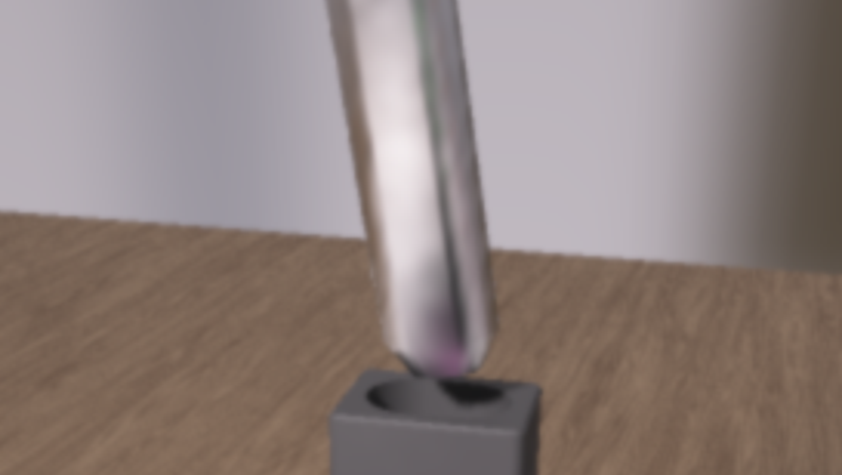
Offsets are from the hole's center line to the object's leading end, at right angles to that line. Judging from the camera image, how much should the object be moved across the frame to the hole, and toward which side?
0.8 mm toward the left

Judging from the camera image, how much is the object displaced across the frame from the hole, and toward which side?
0.8 mm toward the right

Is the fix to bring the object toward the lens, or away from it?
Away from the lens, 2.2 mm.

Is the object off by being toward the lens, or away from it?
Toward the lens, 2.2 mm.

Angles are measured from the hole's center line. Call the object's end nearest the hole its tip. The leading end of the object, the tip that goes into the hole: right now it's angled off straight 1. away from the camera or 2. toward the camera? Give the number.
2

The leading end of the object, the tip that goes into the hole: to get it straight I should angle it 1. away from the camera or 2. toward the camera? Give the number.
1

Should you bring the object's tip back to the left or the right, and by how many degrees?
The left, 9°
